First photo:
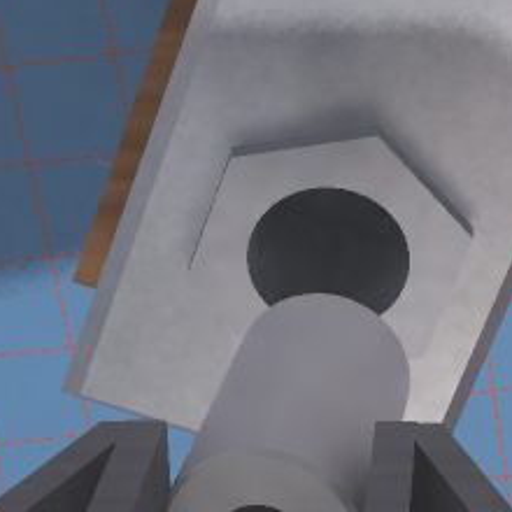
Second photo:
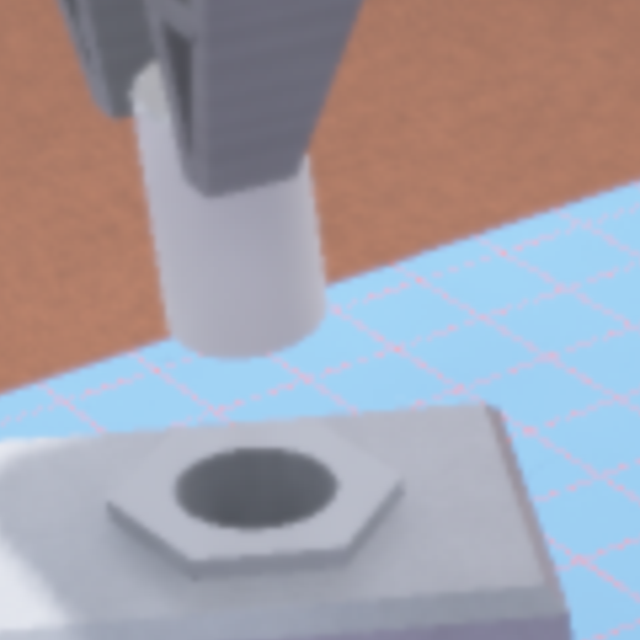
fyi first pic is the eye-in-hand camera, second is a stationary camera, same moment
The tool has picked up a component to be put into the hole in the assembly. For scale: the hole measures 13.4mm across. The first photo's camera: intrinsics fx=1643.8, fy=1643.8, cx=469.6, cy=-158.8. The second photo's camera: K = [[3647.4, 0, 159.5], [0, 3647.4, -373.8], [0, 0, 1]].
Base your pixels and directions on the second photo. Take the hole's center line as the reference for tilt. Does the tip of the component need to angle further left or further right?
Further left

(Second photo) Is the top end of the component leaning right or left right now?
Left

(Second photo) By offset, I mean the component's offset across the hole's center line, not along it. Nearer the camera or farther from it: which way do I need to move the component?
Nearer the camera.

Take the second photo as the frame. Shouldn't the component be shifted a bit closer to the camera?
Yes

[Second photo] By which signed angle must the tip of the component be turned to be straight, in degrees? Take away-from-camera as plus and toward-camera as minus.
-8°

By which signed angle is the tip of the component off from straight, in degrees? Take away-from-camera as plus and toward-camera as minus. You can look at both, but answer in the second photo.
+8°
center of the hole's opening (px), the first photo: (328, 260)
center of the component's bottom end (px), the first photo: (322, 376)
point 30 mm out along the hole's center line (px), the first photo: (288, 510)
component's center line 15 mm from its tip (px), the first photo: (281, 489)
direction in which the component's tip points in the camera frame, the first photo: [0.09, -0.17, 0.98]
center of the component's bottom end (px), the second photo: (247, 312)
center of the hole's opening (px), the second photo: (255, 487)
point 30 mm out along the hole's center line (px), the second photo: (239, 145)
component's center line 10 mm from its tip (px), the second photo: (231, 206)
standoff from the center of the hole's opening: 15.1 mm
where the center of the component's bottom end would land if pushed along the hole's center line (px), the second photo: (255, 481)
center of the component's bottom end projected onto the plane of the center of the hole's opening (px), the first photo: (339, 264)
